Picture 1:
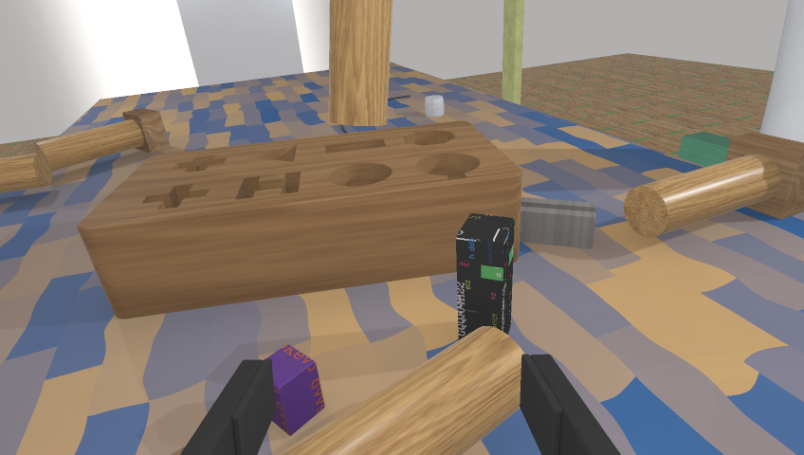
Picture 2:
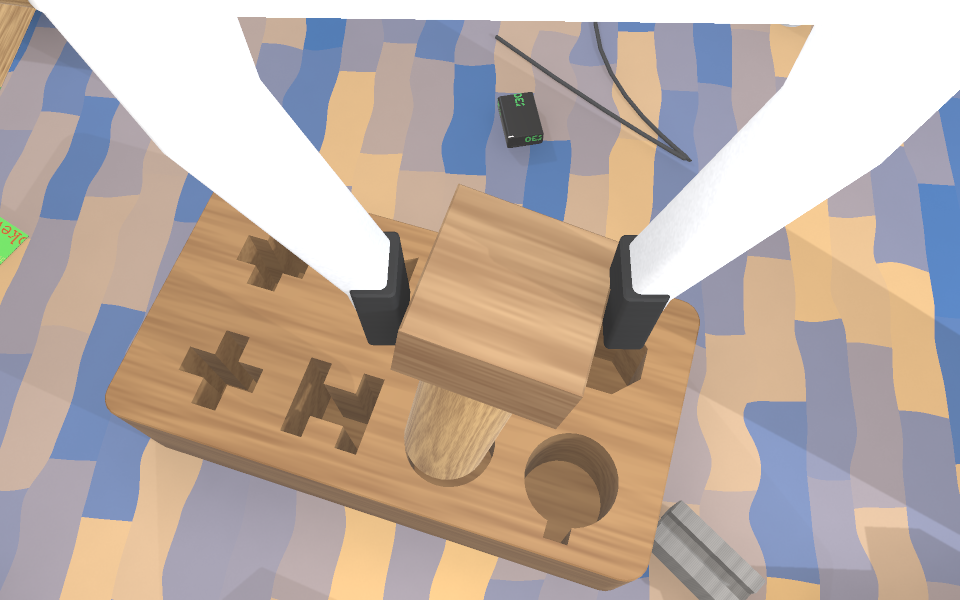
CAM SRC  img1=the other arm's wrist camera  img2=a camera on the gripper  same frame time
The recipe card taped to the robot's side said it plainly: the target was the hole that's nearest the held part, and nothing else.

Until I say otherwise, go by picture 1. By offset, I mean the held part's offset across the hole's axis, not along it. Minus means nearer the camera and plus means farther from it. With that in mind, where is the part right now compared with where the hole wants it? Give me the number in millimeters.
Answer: -5.7 mm
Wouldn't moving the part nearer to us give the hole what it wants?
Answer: No
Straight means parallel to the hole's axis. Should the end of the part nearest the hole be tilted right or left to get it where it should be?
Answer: right
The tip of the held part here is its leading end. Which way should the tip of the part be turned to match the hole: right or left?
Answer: Right
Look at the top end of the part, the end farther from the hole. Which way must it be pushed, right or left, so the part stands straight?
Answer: Left
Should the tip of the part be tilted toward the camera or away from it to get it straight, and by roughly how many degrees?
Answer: Away from the camera, 6.6°
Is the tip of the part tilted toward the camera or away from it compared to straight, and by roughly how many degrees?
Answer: Toward the camera, 6.6°
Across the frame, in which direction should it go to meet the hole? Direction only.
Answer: left
